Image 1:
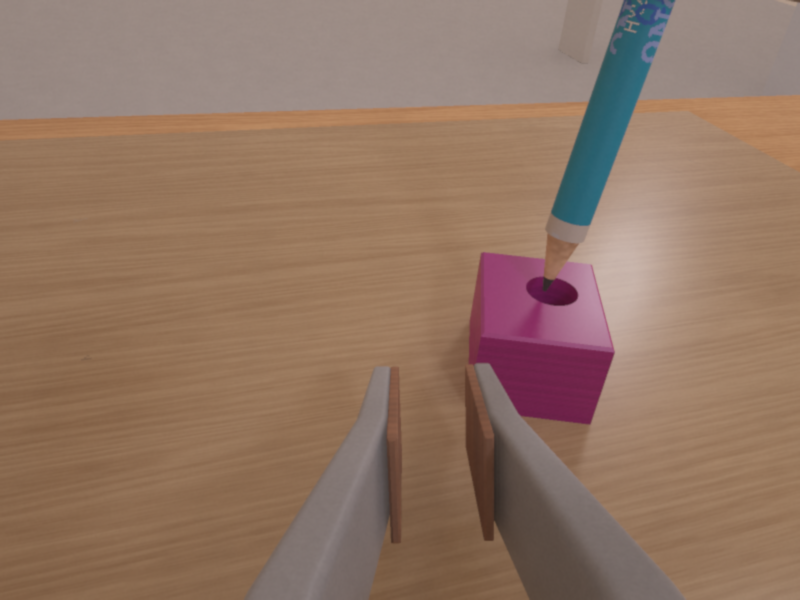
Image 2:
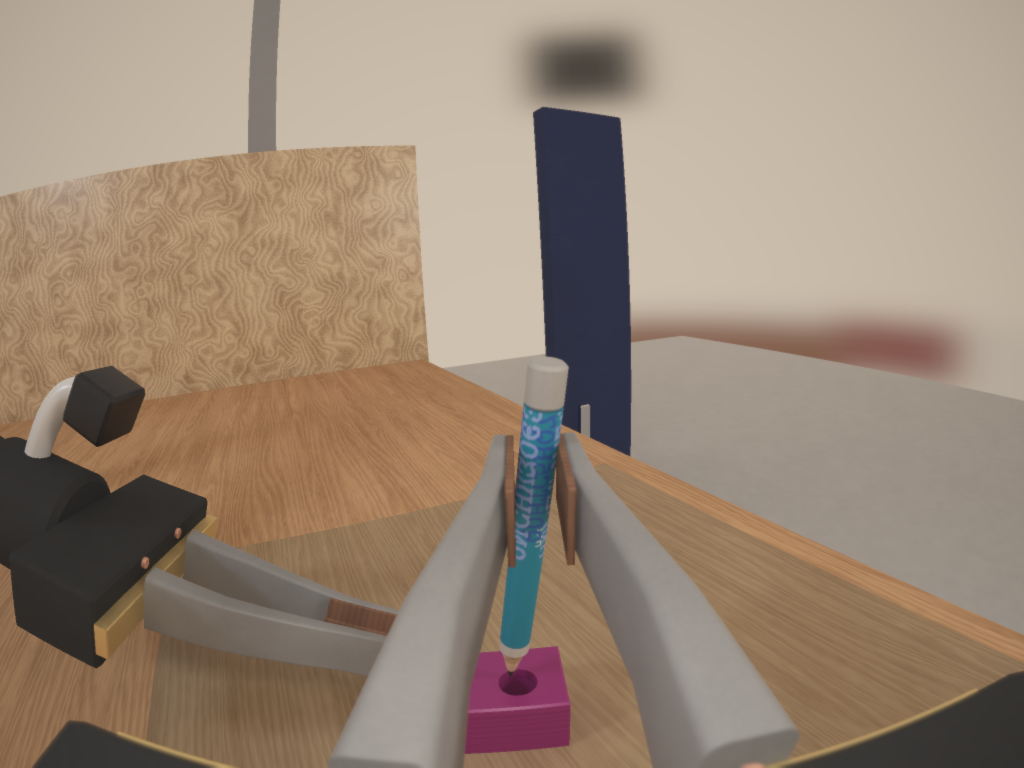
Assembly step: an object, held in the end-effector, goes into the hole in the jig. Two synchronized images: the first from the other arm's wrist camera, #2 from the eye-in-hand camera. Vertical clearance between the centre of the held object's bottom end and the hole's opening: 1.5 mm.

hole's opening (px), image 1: (552,290)
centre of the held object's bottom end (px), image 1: (544,290)
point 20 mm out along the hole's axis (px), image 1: (567,228)
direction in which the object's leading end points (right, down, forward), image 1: [-0.21, 0.86, 0.47]
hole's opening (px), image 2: (517,682)
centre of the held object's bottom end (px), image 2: (510,675)
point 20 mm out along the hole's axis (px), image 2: (515,644)
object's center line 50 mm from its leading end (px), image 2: (522,581)
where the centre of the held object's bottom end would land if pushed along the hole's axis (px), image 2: (510,678)
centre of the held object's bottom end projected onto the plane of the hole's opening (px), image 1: (543,294)
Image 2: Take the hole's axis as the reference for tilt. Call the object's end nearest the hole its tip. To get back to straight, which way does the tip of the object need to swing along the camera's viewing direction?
Toward the camera
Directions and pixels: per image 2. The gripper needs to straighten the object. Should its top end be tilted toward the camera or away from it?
away
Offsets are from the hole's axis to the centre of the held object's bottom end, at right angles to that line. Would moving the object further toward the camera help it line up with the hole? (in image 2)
Yes
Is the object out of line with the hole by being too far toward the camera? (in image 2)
No
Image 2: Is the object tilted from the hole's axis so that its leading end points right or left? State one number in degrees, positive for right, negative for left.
-7
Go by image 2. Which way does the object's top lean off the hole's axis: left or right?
right
